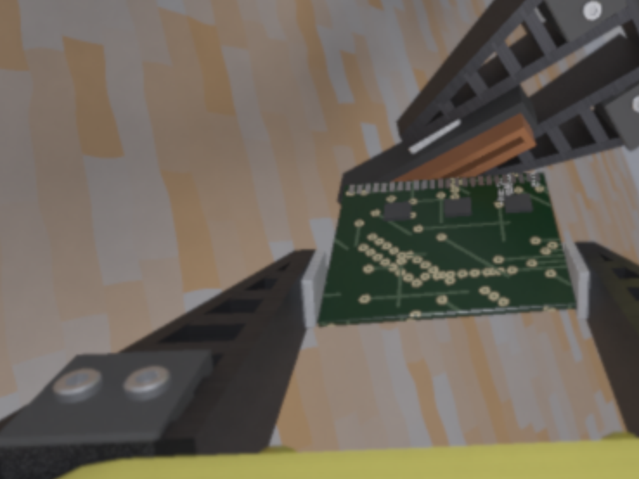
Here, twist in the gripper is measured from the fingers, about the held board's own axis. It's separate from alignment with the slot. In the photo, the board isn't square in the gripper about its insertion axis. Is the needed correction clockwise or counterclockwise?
Clockwise
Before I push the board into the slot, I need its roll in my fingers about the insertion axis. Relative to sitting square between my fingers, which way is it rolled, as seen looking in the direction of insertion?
Counterclockwise
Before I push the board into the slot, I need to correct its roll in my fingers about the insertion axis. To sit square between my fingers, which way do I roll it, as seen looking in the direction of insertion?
Clockwise
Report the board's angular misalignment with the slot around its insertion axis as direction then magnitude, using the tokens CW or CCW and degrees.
CW 28
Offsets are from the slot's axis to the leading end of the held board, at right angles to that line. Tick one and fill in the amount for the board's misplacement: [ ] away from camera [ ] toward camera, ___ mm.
Toward camera, 2 mm
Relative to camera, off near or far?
Near
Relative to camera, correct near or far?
Far
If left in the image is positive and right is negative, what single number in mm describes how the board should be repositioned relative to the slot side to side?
+2 mm
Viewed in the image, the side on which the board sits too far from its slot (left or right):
Right
